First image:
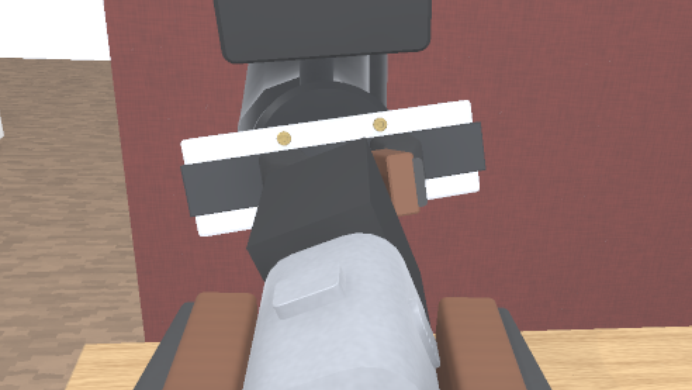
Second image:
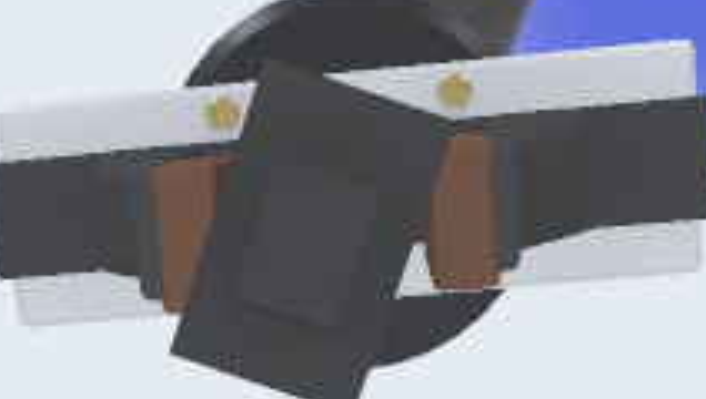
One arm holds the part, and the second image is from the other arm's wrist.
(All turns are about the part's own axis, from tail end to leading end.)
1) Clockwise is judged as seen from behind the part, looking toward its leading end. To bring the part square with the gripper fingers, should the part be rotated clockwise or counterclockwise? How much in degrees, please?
23.6° clockwise

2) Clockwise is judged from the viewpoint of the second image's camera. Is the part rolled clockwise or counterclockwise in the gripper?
Clockwise

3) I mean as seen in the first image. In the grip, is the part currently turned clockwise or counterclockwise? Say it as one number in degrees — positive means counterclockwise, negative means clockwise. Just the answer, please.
+23.6
